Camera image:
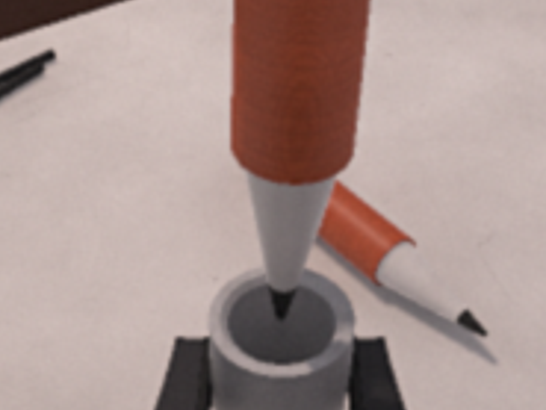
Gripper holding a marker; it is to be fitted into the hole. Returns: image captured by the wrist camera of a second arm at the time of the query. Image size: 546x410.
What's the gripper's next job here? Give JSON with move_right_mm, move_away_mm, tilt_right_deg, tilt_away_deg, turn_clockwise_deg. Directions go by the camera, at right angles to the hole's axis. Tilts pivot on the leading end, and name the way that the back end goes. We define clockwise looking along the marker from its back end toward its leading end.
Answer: {"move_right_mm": 0.2, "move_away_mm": -0.1, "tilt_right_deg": -1, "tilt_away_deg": -1, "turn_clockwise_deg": 0}
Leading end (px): (280, 316)
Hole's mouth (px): (281, 318)
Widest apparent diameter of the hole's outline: 110 px
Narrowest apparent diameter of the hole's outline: 83 px
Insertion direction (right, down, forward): [-0.02, 0.86, 0.50]
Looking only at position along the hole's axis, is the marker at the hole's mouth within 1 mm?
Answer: Yes
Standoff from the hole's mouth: 0.2 mm
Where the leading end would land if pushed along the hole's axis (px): (280, 317)
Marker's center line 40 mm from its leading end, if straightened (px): (287, 101)
